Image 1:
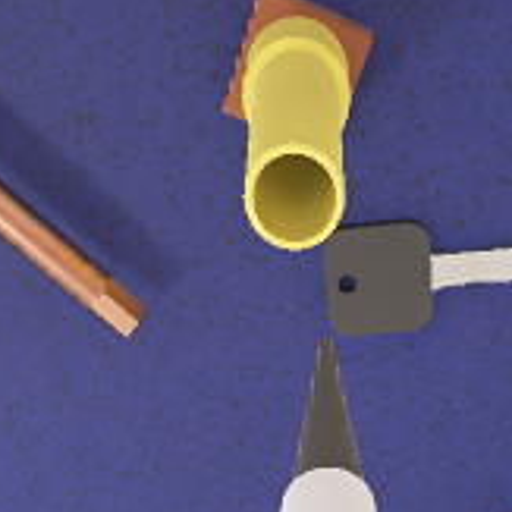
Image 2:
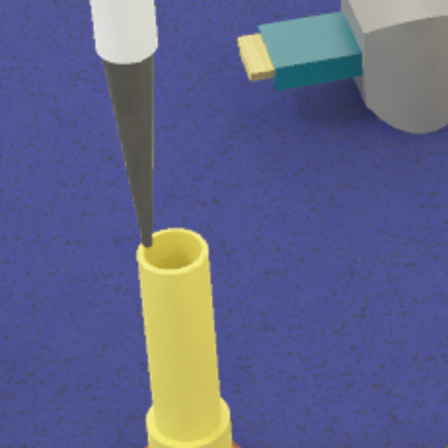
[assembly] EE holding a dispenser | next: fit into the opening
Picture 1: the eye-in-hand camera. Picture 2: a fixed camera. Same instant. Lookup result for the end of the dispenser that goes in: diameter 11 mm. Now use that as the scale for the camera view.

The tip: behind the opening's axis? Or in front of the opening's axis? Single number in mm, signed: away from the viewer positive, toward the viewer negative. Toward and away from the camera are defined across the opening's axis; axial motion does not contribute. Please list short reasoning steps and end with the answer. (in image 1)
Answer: Image 1: tip at (325, 343), opening at (294, 198)
Image 2: tip at (147, 244), opening at (172, 250)
Let g be the gap along the axis, d the offset away from image 1's camera, and s the offset to the right in image 1
s ≈ 5.1 mm
In image 1 it looks 20.8 mm out along the axis: 0.32 g + 0.95 d - 0.03 s = 20.8
In image 2 it looks 1.8 mm out along the axis: 0.77 g - 0.53 d - 0.36 s = 1.8
Solving: g = 16.2 mm, d = 16.6 mm
Answer: +16.6
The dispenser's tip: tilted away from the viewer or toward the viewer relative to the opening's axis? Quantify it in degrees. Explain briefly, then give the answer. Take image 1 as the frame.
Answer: Tip at (325, 343)
30 mm back along its center line: (327, 430)
If it were straight, that would be at (327, 430)
The difference has a component of 0.0 px toward the viewer
At about 6.4 px/mm, that's 0.0 / 6.4 = 0.0 mm
Its tail end leans asin(0.0 / 30) = 0° that way
Answer: 0°
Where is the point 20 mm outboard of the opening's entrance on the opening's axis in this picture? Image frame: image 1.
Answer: (293, 245)
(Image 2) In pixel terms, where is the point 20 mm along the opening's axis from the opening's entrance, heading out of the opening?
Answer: (166, 181)
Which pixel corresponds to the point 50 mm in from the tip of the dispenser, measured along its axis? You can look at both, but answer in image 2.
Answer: (128, 57)
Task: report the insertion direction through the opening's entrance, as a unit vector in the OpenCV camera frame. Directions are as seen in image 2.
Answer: [0.02, 0.84, 0.55]
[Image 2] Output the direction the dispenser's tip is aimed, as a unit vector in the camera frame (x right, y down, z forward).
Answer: [0.03, 0.84, 0.55]
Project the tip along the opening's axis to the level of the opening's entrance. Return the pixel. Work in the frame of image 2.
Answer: (153, 300)
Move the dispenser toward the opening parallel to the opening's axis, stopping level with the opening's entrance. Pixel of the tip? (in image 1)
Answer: (325, 302)
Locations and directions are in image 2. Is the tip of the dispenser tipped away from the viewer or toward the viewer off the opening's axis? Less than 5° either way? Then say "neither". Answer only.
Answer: neither
